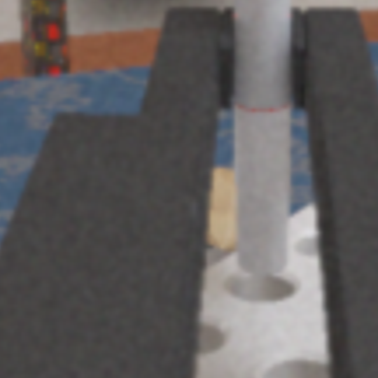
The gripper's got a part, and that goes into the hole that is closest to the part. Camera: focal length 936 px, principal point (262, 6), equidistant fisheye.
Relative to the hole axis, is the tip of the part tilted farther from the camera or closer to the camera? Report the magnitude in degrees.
0 degrees

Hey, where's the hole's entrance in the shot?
(262, 284)

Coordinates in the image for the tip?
(262, 264)

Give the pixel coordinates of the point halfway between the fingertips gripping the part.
(262, 36)

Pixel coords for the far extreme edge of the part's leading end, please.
(262, 254)

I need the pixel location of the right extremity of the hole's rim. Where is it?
(295, 284)

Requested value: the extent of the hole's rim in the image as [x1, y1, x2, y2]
[230, 269, 295, 300]

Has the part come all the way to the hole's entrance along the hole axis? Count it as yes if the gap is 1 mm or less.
No

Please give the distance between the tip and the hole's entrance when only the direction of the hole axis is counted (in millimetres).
4.7

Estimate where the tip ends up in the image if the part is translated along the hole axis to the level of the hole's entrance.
(262, 286)

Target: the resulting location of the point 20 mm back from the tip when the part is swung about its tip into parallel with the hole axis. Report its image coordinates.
(262, 169)
